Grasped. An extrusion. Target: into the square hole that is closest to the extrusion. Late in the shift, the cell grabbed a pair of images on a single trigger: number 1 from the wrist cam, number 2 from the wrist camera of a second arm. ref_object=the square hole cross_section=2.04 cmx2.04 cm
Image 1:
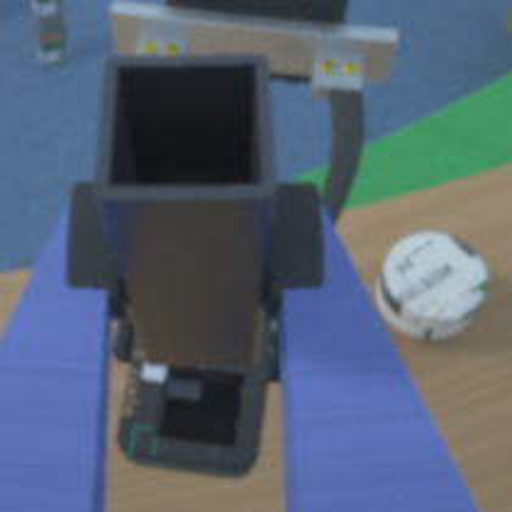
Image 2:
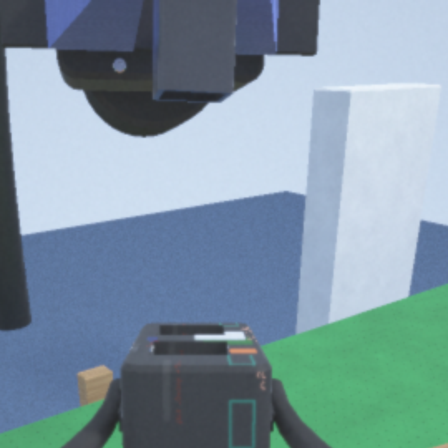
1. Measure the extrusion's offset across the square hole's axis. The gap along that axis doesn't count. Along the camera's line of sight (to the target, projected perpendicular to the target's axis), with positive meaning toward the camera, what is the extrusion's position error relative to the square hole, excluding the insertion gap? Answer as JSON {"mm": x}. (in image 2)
{"mm": 5.4}
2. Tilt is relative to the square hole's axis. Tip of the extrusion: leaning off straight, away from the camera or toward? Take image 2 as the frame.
Away
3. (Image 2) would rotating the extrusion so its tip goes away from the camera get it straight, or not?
no
